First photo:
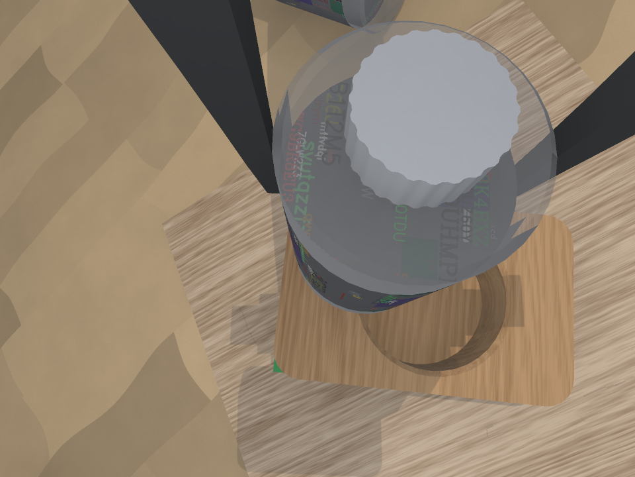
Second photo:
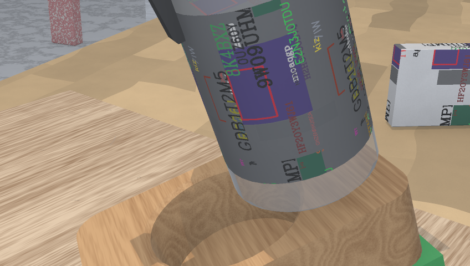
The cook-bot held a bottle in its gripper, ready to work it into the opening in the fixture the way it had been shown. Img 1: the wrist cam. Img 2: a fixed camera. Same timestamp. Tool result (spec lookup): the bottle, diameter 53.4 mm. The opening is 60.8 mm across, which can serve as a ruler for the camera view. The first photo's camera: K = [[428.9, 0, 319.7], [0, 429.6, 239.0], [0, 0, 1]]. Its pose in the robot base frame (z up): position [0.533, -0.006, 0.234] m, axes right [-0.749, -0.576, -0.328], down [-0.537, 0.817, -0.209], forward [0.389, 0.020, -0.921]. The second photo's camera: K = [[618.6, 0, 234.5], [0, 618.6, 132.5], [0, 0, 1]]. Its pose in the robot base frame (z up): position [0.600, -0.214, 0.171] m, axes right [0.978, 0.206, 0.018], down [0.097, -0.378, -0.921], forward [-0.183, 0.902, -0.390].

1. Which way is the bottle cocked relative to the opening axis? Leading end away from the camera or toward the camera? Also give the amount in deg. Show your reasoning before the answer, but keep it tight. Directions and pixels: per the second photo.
If it were straight, the bottle would be seen about 57° from end-on
It's seen about 55° from end-on
Its rear end leans 57 - 55 = 2° toward the camera, so its leading end points away from the camera
Answer: away, 2°
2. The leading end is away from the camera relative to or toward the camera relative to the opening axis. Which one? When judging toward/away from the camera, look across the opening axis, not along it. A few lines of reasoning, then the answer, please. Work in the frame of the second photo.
The second photo: leading end at (305, 166), opening at (222, 210)
The first photo: leading end at (363, 244), opening at (434, 295)
Let g be the gap along the axis, d the offset away from the second photo's camera, and s the offset to the right in the second photo
s ≈ 34.7 mm
In the second photo it looks 3.8 mm out along the axis: 0.82 g + 0.56 d - 0.05 s = 3.8
In the first photo it looks -24.8 mm across the axis (down is positive): 0.87 d - 0.5 s = -24.8
Solving: g = 12.6 mm, d = -8.6 mm
Answer: toward
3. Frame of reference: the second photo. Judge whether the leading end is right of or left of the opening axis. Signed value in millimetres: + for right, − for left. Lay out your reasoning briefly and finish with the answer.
Leading end at (305, 166), opening at (222, 210)
Gap along the axis ≈ 12.6 mm
Pushed straight in, it lands at (313, 193)
Its miss has a component of 91.3 px right
Scale that way ≈ 2.63 px/mm
Offset = 91.3 / 2.63 = 34.7 mm
Answer: 34.7
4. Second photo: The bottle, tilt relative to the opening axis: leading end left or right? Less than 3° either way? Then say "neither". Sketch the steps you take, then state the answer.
Leading end at (305, 166)
50 mm back along its center line: (269, 44)
If it were straight, that would be at (268, 42)
The difference has a component of 0.5 px right
At about 3.08 px/mm, that's 0.5 / 3.08 = 0.2 mm
Its rear end leans asin(0.2 / 50) = 0° that way
Answer: neither
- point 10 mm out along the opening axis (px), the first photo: (441, 293)
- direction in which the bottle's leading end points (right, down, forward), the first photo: [-0.01, 0.22, 0.97]
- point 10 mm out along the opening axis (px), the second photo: (214, 190)
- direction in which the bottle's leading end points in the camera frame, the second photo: [0.29, 0.81, 0.51]
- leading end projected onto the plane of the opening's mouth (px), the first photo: (360, 250)
